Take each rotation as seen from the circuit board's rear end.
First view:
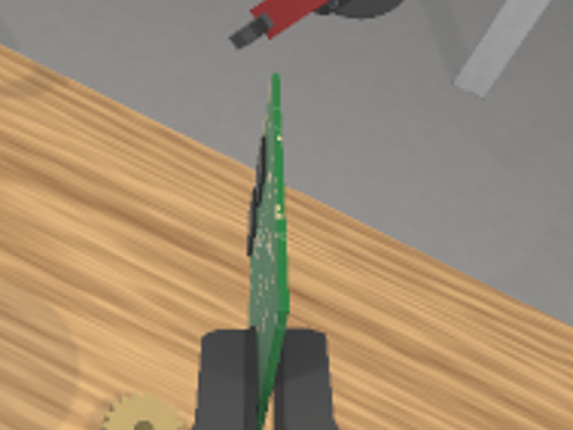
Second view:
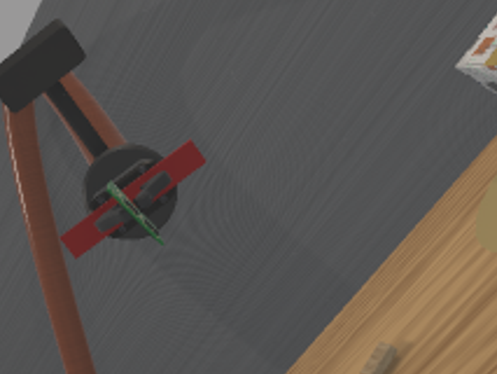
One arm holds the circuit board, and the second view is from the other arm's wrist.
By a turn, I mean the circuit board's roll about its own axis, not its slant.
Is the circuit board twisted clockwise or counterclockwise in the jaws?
clockwise
